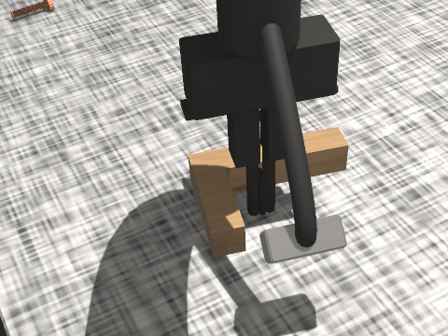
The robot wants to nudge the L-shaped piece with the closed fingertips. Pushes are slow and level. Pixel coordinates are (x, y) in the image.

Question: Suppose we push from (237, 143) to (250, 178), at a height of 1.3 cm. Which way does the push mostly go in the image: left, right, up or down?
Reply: down

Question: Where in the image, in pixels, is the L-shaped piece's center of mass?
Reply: (252, 178)

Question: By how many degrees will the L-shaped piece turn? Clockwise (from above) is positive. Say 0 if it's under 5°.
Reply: 0
